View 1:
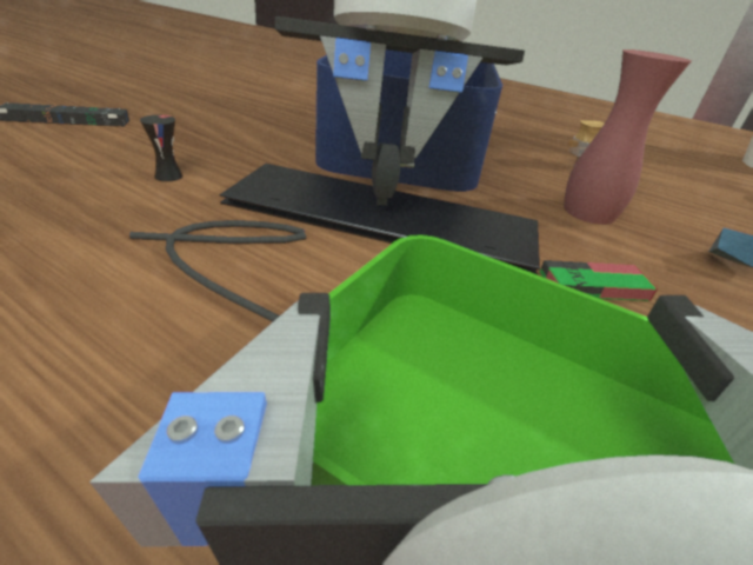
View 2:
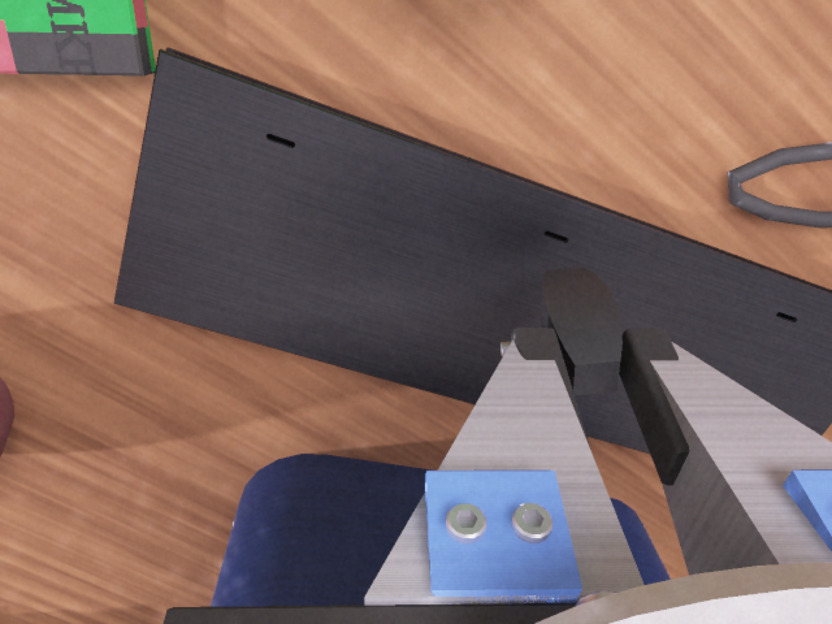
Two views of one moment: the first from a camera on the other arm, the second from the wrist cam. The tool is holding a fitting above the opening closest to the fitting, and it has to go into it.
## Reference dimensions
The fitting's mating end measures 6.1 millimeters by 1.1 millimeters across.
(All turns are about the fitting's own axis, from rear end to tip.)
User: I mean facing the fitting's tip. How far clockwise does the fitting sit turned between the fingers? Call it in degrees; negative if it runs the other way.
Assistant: 8

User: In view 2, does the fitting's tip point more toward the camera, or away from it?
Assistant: Away

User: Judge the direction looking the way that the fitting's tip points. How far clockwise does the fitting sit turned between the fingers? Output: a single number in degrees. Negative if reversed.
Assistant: -8
